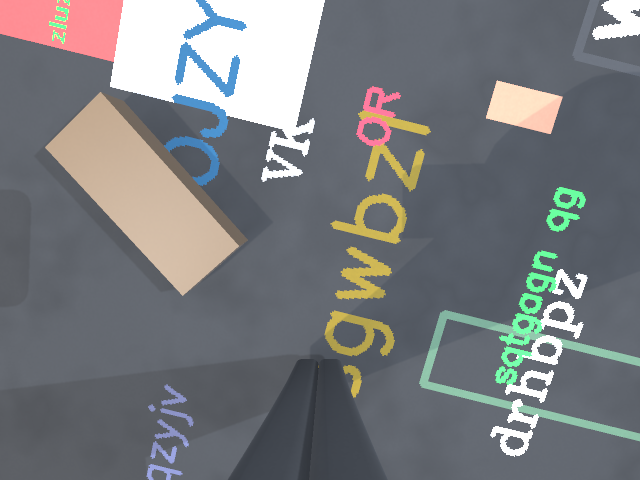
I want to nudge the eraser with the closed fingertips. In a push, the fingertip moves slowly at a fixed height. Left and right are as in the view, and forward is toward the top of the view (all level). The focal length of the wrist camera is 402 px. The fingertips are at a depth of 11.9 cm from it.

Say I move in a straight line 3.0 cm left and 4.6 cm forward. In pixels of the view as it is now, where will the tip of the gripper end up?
(214, 220)

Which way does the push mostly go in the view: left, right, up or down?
up

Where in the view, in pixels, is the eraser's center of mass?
(152, 196)

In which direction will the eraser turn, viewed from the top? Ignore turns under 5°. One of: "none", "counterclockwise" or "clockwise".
counterclockwise

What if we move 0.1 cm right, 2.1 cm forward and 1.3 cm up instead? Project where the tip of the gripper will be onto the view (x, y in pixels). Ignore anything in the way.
(320, 323)

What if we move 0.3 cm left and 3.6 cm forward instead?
(308, 255)
